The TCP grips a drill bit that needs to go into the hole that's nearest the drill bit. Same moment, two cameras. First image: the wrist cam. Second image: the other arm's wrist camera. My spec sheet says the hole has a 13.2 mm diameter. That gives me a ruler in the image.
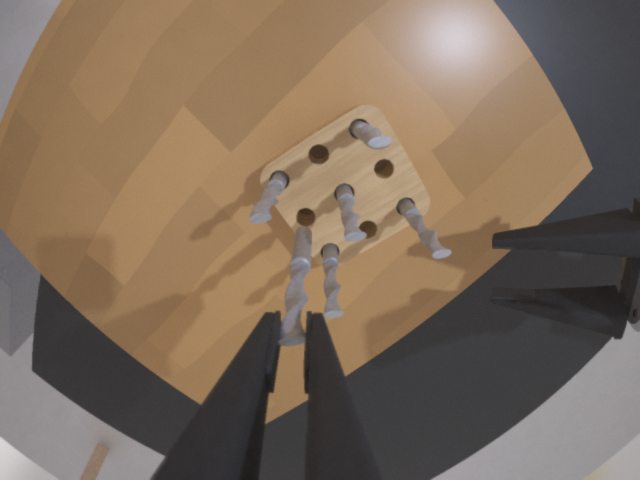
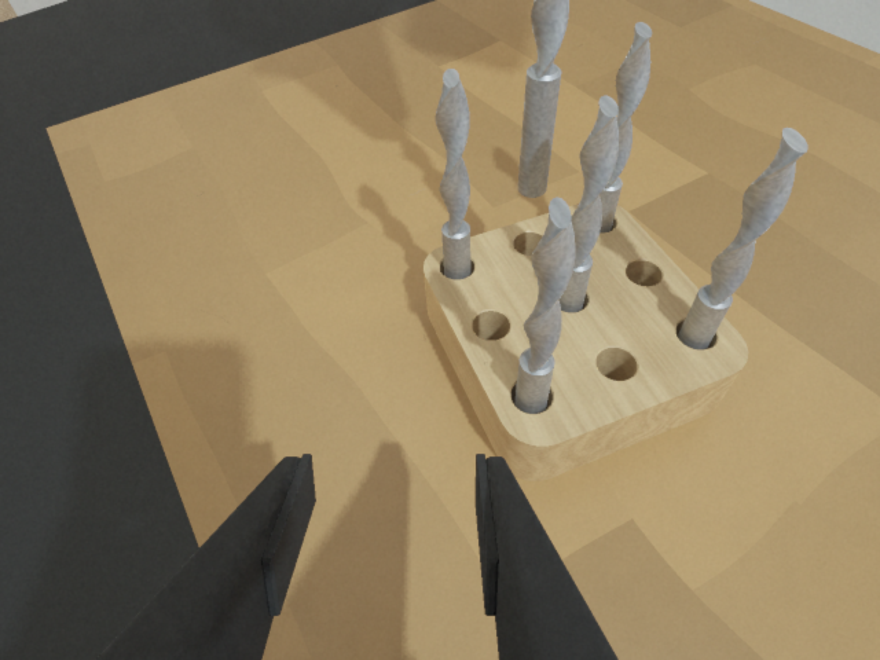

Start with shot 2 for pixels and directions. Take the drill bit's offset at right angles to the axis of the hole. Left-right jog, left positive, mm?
-1.4 mm
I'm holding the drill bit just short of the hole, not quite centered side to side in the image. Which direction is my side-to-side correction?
Rightward.
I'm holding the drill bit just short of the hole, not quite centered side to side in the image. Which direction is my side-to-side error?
Leftward.
